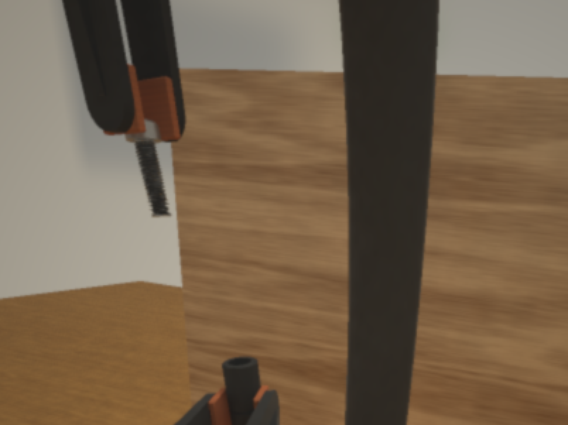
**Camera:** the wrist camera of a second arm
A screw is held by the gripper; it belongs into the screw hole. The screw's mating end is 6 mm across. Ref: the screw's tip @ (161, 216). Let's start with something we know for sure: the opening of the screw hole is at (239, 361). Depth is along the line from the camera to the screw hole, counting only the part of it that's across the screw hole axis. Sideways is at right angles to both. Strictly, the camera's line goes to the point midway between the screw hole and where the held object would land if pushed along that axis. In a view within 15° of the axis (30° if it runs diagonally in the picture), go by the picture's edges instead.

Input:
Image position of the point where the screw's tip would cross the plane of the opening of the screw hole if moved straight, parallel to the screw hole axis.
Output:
(187, 351)
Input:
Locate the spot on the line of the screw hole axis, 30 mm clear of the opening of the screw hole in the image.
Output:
(225, 266)
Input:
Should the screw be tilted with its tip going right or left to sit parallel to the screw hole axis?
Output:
Left
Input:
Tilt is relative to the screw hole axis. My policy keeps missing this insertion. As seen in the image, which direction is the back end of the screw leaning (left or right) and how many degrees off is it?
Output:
Left, 2.1 degrees
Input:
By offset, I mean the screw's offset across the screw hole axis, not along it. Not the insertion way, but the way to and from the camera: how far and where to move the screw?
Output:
19.4 mm closer to the camera
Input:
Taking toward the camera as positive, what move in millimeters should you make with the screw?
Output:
19.4 mm
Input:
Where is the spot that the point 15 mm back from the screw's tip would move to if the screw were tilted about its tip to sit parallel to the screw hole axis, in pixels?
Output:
(151, 162)
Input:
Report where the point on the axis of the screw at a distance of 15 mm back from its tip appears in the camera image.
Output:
(149, 162)
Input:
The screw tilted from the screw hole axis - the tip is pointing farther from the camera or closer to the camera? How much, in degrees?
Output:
1.8 degrees closer
